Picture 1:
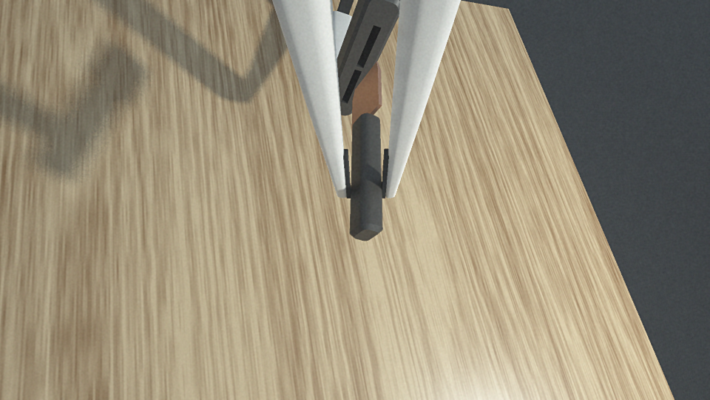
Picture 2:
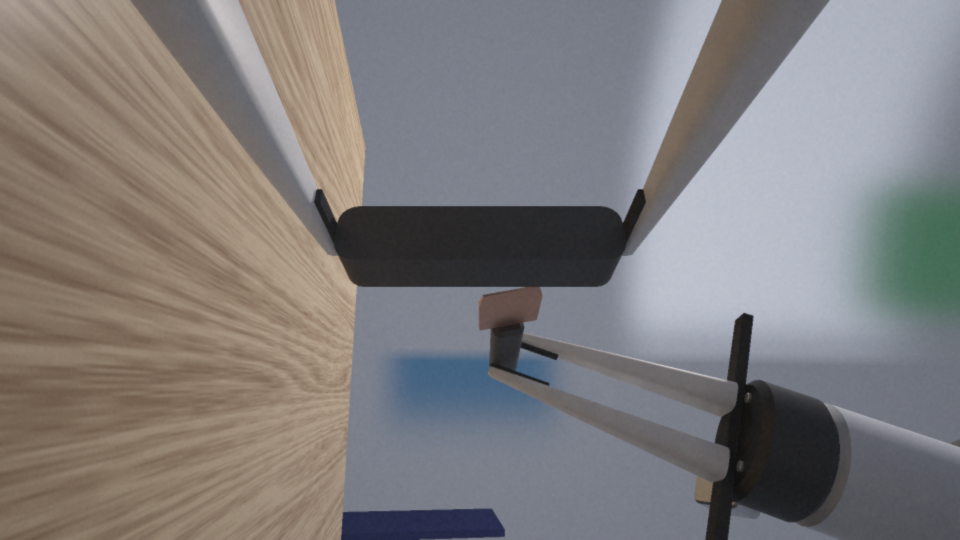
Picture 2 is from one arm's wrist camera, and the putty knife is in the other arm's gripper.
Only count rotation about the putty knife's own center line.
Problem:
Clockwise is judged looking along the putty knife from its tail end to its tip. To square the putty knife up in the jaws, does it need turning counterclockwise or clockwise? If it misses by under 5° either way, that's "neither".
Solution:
Counterclockwise
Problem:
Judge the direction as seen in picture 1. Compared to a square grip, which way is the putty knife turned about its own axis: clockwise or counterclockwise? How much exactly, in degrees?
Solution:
Clockwise, 32°
